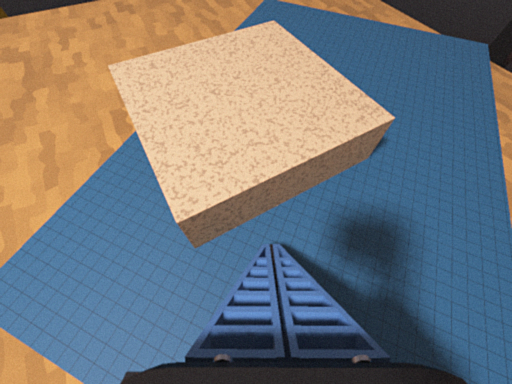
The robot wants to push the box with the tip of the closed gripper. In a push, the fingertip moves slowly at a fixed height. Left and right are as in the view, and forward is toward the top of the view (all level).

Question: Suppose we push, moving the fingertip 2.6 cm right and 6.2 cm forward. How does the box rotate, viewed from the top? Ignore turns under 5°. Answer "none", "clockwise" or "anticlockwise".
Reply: anticlockwise

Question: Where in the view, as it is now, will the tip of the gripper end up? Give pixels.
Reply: (305, 164)

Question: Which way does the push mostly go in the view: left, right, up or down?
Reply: up

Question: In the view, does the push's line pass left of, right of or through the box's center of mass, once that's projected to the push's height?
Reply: Right of it

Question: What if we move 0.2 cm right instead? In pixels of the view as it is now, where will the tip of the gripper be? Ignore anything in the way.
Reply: (274, 252)
